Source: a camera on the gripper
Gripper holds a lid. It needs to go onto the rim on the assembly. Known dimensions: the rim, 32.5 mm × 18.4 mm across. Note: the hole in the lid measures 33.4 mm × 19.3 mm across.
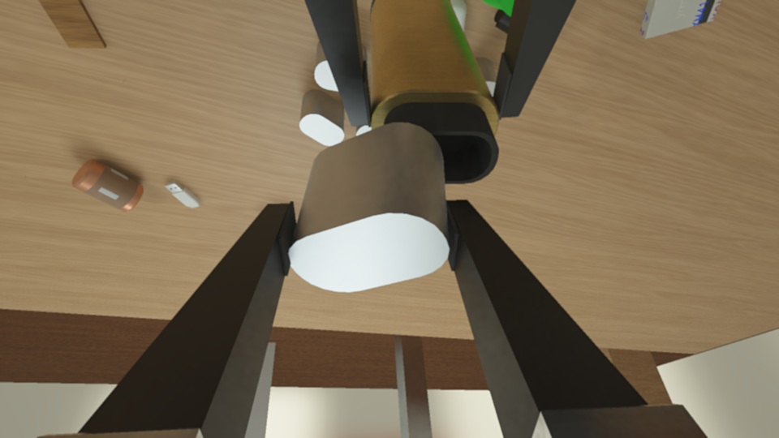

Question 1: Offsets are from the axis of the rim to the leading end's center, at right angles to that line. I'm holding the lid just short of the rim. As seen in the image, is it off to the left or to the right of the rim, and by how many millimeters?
To the left, 19 mm
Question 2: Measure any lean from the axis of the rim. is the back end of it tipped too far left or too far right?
left
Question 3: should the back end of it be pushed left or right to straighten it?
right
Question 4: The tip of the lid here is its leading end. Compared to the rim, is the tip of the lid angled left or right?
Right.
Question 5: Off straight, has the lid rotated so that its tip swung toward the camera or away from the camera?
Toward the camera
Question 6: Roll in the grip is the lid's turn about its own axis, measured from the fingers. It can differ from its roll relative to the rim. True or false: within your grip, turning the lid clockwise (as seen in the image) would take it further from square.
False
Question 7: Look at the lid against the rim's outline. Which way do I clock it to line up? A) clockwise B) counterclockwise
A
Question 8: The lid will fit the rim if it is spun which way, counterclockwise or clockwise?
clockwise
